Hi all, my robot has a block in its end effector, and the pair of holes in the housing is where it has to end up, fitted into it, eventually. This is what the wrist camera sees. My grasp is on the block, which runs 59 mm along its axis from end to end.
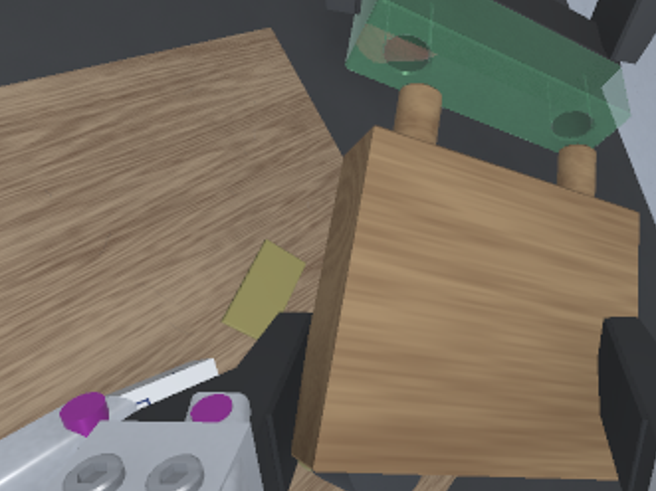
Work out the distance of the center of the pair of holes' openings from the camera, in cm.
10.1 cm
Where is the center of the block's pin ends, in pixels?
[505, 123]
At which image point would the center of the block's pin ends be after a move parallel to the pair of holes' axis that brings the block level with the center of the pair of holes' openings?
[505, 117]
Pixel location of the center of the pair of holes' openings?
[495, 93]
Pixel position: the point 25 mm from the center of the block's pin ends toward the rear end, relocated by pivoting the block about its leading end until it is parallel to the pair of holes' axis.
[509, 239]
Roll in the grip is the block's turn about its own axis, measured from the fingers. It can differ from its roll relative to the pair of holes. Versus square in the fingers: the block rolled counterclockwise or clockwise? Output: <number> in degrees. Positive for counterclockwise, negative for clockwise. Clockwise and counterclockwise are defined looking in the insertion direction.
-29
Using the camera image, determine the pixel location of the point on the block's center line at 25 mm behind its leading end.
[493, 252]
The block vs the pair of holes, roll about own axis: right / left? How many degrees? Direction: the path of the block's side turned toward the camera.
Right, 1°
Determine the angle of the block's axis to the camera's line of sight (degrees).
63°
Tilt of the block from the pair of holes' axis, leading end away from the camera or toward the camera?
Toward
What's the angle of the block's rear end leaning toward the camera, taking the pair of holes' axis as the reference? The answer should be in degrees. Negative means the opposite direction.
-14
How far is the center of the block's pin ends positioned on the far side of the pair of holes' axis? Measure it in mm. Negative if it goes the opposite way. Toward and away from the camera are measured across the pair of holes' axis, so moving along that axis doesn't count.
6.3
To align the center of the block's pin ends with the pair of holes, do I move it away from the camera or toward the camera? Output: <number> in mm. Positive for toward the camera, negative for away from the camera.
6.3
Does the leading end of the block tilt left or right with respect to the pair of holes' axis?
Right
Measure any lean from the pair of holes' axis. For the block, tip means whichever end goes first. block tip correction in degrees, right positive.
-6
